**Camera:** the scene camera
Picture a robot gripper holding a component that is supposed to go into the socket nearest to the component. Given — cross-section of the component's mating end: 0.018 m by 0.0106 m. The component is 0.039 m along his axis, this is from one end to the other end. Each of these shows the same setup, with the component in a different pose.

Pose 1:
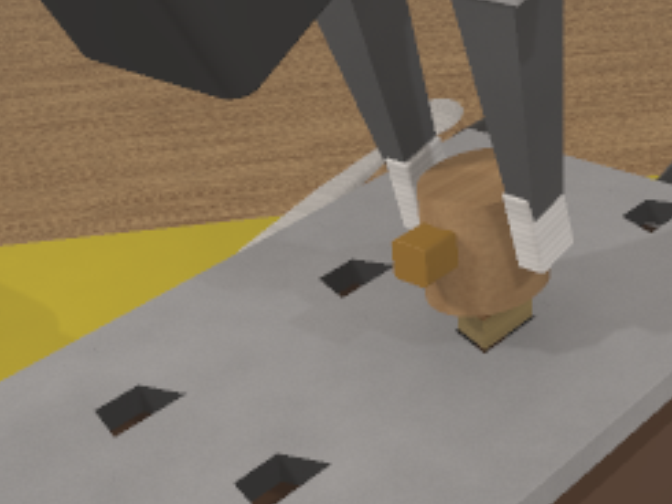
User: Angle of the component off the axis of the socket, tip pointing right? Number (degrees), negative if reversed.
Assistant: 0

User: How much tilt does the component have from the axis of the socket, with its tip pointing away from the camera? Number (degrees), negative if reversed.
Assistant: 0

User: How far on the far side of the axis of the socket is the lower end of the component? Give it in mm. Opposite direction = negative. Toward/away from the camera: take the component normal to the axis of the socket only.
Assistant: 0

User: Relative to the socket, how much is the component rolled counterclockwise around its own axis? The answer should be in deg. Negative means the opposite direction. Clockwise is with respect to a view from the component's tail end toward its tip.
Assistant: 0

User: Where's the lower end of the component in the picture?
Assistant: [491, 326]

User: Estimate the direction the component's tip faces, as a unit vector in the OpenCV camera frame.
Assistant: [0.05, 0.91, 0.41]

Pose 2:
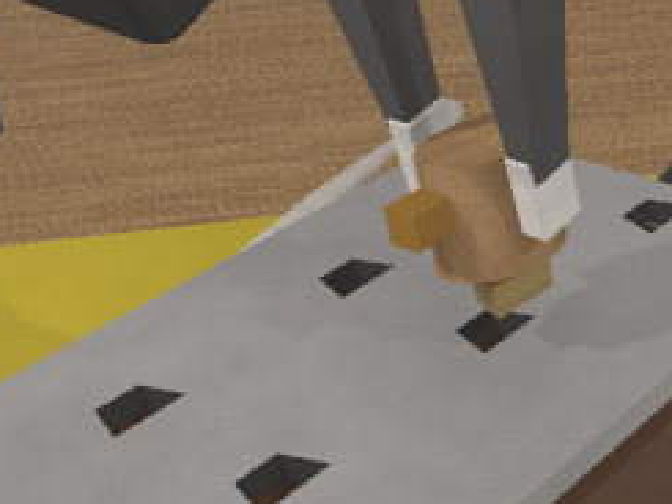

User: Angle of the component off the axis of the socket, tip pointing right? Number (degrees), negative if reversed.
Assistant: 7

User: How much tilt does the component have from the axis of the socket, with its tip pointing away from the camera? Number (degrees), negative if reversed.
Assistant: -3

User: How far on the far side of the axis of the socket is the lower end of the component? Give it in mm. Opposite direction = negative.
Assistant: -6

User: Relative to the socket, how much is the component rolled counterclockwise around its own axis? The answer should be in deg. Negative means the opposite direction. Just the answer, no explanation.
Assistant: -7

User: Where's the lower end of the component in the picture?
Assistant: [510, 297]

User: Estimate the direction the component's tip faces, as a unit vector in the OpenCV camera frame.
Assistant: [0.16, 0.92, 0.36]

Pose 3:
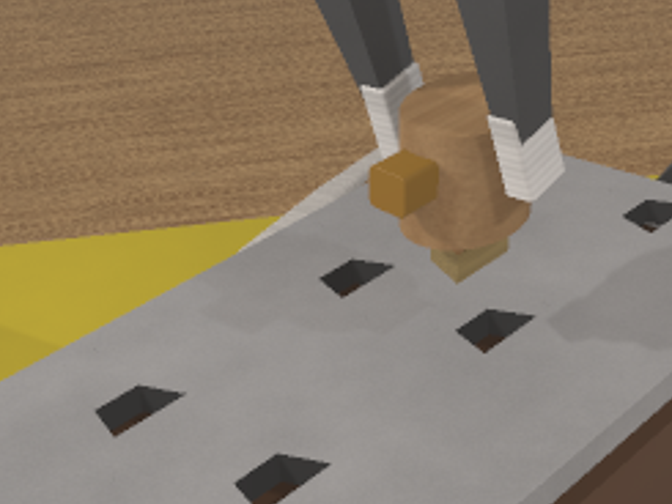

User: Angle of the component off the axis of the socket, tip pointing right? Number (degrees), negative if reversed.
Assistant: -5

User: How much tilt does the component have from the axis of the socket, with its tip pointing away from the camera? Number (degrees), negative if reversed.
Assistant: 4

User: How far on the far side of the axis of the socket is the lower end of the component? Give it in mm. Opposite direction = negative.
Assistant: -7

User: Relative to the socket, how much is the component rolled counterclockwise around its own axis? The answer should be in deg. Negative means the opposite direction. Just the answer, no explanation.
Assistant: 0

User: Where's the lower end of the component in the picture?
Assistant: [464, 259]

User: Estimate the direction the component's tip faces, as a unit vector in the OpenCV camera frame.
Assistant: [-0.03, 0.88, 0.47]

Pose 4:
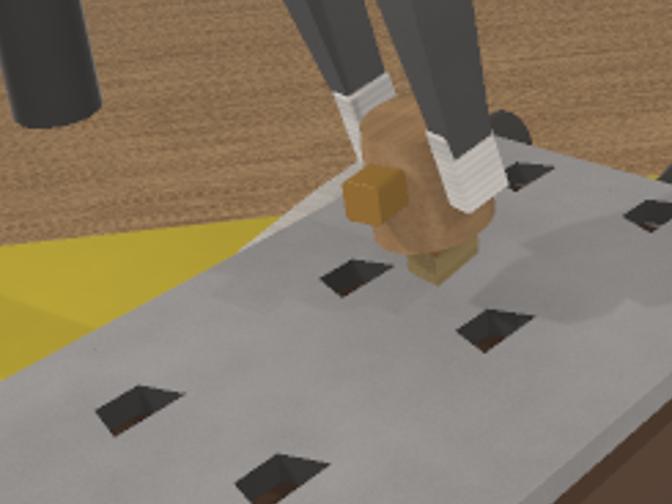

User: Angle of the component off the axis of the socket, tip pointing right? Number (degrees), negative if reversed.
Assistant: 2

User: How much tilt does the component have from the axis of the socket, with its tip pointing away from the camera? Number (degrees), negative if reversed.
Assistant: 0

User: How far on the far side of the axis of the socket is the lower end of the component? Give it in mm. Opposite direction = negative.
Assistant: 9

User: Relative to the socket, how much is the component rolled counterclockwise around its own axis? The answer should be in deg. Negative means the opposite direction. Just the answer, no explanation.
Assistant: 7

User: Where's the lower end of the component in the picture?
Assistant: [440, 265]

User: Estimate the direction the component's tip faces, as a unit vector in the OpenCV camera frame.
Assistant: [0.08, 0.91, 0.41]

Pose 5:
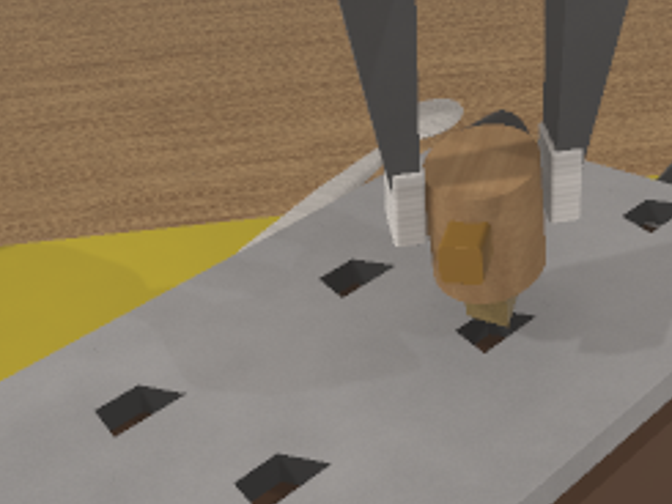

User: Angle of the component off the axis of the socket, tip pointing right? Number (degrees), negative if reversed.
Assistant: 1

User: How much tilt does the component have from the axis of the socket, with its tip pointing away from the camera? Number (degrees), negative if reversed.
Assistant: 5

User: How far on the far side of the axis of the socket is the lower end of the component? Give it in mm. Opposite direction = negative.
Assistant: 4

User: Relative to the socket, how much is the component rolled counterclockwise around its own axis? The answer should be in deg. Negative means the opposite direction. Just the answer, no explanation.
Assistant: 27

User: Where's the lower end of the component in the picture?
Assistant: [493, 303]

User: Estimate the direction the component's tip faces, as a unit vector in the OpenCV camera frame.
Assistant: [0.07, 0.87, 0.50]
